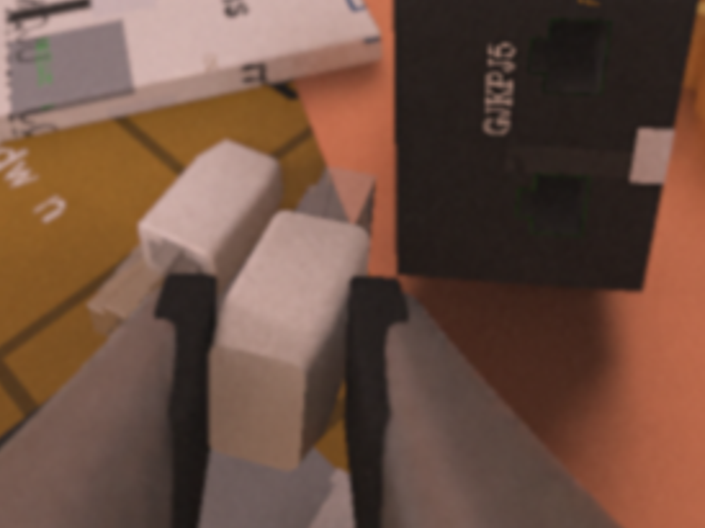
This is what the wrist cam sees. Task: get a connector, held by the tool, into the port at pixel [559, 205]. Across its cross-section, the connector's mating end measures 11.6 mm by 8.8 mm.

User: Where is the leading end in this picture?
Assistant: (349, 209)
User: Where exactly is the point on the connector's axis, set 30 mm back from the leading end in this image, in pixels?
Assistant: (280, 353)
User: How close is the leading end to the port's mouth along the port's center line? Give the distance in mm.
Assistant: 12 mm
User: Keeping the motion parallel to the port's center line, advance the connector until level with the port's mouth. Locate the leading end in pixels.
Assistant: (357, 140)
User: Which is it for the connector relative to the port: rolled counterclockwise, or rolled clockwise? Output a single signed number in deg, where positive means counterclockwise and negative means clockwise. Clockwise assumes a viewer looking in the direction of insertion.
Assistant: -3
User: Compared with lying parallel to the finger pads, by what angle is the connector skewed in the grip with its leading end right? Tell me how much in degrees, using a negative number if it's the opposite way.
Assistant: 17
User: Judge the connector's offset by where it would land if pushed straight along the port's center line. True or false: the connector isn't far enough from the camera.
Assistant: True
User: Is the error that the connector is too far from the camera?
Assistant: No
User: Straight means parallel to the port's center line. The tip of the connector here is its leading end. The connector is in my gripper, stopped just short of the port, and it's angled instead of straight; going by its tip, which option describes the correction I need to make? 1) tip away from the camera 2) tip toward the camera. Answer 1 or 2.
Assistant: 2
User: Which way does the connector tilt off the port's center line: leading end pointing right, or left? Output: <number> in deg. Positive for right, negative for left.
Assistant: 8
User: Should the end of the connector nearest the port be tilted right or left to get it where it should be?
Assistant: left
